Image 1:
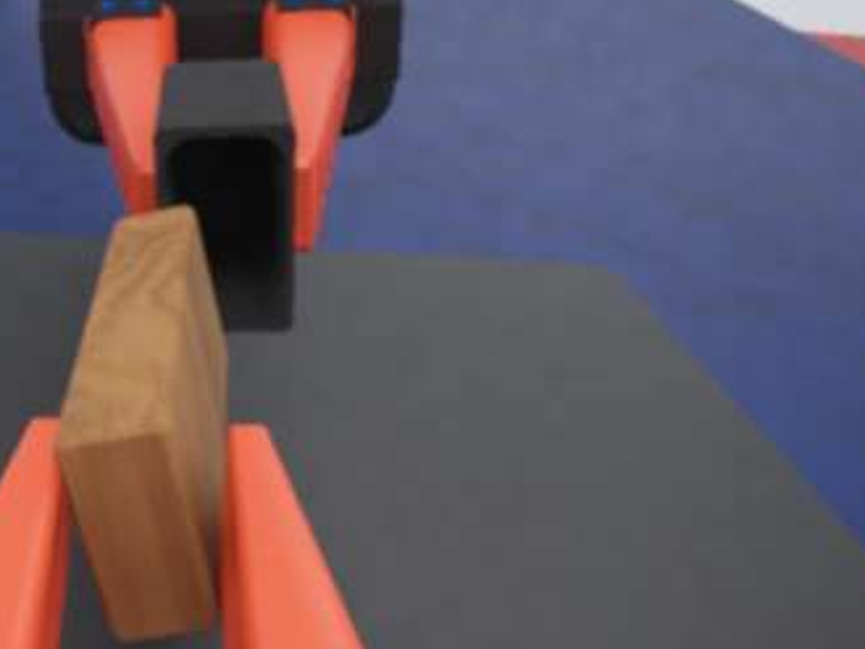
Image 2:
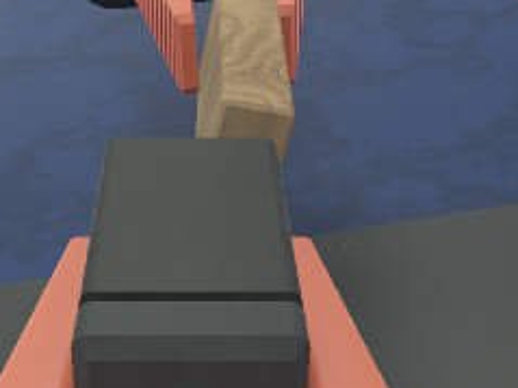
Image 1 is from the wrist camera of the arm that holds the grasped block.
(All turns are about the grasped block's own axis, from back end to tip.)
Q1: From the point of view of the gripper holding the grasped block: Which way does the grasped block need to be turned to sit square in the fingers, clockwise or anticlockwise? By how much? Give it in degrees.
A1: 15 degrees clockwise

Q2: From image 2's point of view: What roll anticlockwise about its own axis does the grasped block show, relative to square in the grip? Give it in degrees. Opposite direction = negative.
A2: -15

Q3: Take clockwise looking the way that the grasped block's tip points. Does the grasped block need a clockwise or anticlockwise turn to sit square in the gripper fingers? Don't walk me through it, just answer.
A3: Clockwise
